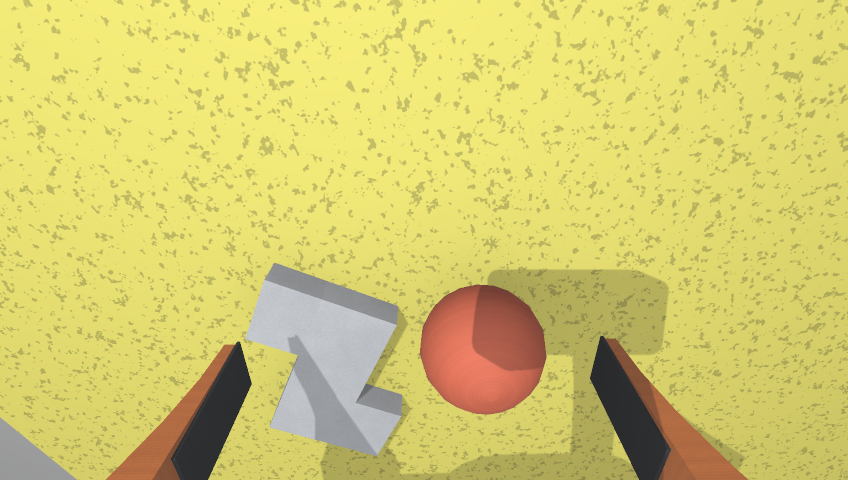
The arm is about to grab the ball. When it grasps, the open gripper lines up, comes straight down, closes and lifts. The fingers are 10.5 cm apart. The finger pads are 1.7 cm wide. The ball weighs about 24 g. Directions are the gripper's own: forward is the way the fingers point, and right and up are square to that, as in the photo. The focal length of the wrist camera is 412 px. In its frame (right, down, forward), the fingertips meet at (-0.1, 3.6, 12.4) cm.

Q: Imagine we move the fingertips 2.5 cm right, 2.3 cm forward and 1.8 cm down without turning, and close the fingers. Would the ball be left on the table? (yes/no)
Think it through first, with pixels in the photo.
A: Open fingertips: (346, 353) and (628, 349)
Their height above the table: 1.4 cm
Way in: clear.
The fingers overlap it by 2.9 cm from their tips.
Width at the pads: 4.2 cm
Once gripped, the pads press on it head-on.
Weight: about 24 g
Center of mass: (481, 346), 0.9 cm horizontally from the middle of where it's gripped
The pads can hold that.
Answer: no
